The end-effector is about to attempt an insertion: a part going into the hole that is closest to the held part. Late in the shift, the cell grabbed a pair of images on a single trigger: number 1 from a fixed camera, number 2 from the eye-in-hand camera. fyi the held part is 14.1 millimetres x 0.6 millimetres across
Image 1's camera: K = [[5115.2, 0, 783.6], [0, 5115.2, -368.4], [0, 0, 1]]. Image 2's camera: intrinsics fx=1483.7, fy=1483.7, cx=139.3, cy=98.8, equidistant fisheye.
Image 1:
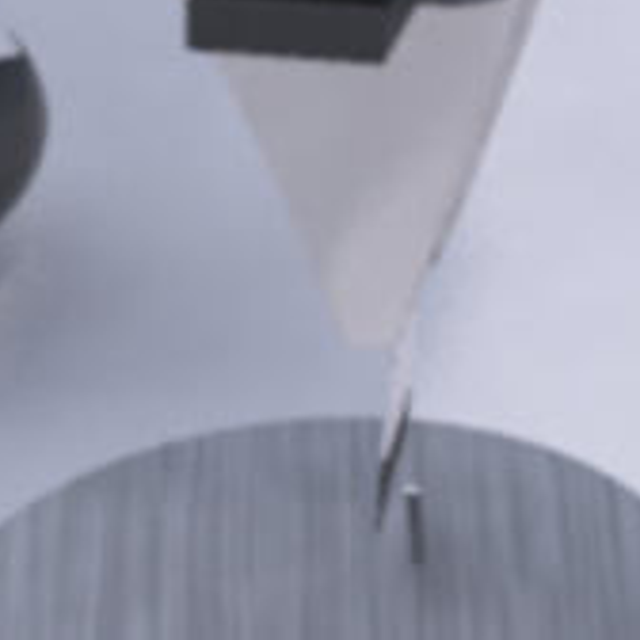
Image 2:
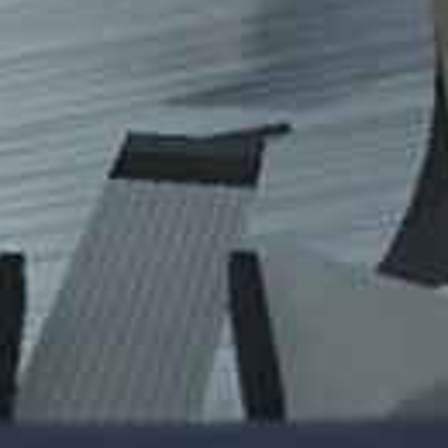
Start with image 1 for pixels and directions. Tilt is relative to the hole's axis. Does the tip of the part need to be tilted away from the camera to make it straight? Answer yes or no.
no
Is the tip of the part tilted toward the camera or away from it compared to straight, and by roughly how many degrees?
Away from the camera, 5°
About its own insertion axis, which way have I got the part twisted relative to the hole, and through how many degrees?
Clockwise, through 13 degrees.
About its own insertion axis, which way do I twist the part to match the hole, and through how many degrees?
Counterclockwise, through 13 degrees.
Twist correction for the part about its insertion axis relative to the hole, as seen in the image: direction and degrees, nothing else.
counterclockwise 13°
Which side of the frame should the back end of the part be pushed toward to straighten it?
Left
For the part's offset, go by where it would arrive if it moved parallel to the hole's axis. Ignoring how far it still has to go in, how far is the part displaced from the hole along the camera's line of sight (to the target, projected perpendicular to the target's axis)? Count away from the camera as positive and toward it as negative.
-1.4 mm
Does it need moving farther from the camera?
Yes.
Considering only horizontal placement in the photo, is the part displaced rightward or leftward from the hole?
It's displaced leftward.
